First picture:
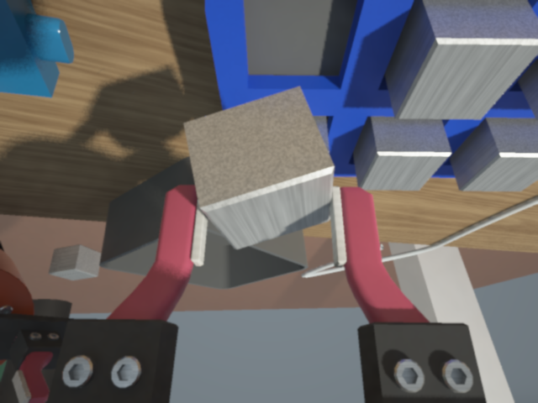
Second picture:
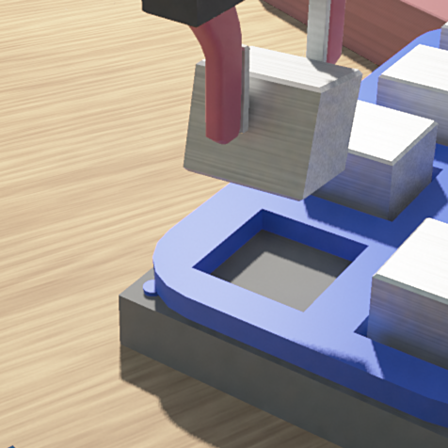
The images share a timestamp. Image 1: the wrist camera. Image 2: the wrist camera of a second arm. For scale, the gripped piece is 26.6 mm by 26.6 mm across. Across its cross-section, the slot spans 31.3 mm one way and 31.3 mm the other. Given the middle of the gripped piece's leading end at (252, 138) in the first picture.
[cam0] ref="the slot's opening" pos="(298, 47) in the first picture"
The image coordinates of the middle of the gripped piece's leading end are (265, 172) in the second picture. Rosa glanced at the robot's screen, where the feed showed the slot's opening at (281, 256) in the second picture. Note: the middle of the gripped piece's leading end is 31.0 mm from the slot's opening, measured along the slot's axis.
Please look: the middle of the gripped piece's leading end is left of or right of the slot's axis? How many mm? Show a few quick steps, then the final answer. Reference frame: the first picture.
Leading end at (252, 138), slot at (298, 47)
Gap along the axis ≈ 31.0 mm
Pushed straight in, it lands at (255, 56)
Its miss has a component of 42.4 px left
Scale that way ≈ 3.37 px/mm
Offset = 42.4 / 3.37 = 12.6 mm
Answer: left, 12.6 mm

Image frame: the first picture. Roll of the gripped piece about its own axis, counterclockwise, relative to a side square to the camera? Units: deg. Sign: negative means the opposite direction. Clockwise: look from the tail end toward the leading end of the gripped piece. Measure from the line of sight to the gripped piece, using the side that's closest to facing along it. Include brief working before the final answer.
Across its leading end, its midline runs from (206, 153) to (298, 124)
Square to the camera, that would run from (206, 152) to (298, 124)
So it's rolled about 1° counterclockwise
Answer: 1

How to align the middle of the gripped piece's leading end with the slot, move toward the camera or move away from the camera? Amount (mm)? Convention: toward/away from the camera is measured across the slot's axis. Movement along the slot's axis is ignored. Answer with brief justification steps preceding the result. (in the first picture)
The first picture: leading end at (252, 138), slot at (298, 47)
The second picture: leading end at (265, 172), slot at (281, 256)
Let g be the gap along the axis, d the offset away from the first picture's camera, and s the offset to the right in the first picture
s ≈ -12.6 mm
In the first picture it looks 19.9 mm out along the axis: 0.6 g + 0.8 d + 0.08 s = 19.9
In the second picture it looks 18.0 mm out along the axis: 0.81 g - 0.29 d + 0.5 s = 18.0
Solving: g = 31.0 mm, d = 2.9 mm
Answer: toward, 2.9 mm

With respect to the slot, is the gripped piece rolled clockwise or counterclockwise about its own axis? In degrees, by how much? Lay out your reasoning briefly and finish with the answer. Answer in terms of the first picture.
Across its leading end, its midline runs from (206, 153) to (298, 124)
Matched to the slot, that would run from (204, 148) to (298, 128)
So it's rolled about 9° counterclockwise
Answer: counterclockwise, 9°

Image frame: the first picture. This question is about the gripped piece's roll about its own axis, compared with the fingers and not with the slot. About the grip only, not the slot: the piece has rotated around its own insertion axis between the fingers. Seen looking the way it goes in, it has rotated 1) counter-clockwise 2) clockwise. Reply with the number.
1

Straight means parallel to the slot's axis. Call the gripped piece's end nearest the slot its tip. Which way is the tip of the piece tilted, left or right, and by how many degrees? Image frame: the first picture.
Left, 16 degrees

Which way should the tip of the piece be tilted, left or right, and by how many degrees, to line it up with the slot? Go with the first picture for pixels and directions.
Right, 16 degrees
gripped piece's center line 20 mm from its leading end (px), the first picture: (272, 205)
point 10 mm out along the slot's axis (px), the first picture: (299, 71)
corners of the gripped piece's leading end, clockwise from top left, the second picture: (187, 170), (236, 146), (339, 173), (299, 201)
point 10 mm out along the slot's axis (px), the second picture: (281, 222)
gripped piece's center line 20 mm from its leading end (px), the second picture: (280, 80)
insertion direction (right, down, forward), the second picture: [0.02, 0.82, 0.58]
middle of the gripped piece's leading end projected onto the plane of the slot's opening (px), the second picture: (265, 287)

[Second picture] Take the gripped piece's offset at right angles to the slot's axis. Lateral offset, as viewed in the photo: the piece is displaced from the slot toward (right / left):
Left

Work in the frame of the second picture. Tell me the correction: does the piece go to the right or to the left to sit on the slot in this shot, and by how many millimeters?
To the right, 3.7 millimeters
